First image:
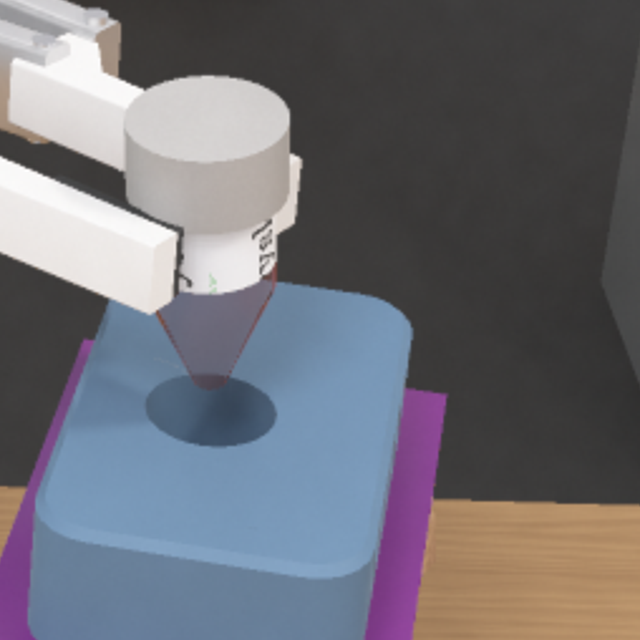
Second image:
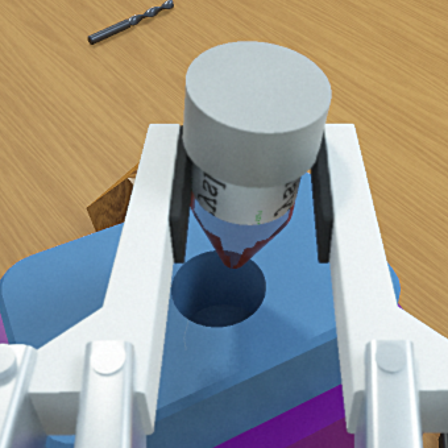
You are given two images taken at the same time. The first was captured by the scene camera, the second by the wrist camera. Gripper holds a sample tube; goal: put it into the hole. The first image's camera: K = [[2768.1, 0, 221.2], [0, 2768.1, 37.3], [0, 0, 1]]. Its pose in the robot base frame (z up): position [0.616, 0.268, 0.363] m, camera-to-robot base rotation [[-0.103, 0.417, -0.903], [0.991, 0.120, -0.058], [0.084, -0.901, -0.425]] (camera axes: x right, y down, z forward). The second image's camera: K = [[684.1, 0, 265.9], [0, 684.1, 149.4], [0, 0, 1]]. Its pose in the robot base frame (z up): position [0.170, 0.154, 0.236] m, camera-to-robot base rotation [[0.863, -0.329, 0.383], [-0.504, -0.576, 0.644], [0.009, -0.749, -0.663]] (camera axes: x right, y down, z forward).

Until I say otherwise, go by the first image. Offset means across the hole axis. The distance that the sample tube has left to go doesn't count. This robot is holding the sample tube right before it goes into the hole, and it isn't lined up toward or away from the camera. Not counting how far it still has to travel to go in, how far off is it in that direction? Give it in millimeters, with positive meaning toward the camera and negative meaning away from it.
+4 mm
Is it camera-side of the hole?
Yes.
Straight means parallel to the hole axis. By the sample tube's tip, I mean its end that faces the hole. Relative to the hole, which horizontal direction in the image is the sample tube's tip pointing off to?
Right
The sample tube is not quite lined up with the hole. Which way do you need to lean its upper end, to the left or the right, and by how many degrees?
To the right, 5°
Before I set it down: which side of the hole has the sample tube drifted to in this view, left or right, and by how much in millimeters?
Left, 1 millimeter
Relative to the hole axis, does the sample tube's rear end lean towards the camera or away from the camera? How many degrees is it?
Towards, 5°
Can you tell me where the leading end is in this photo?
(210, 380)
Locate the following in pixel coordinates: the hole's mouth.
(210, 409)
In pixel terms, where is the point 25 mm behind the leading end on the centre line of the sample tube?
(208, 257)
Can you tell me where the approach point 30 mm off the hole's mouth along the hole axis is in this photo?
(225, 258)
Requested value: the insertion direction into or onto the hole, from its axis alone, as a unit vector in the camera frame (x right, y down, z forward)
[-0.08, 0.90, 0.43]
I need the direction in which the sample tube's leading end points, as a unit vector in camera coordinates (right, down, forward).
[0.01, 0.87, 0.49]
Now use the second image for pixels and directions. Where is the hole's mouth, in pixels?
(218, 286)
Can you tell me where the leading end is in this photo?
(233, 258)
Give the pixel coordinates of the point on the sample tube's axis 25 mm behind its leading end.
(244, 185)
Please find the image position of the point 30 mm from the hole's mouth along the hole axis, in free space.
(213, 199)
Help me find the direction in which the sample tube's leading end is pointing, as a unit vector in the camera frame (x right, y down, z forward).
[-0.12, 0.72, 0.68]
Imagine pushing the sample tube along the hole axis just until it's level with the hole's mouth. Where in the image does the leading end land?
(234, 281)
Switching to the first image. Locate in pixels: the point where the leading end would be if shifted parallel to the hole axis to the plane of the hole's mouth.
(205, 421)
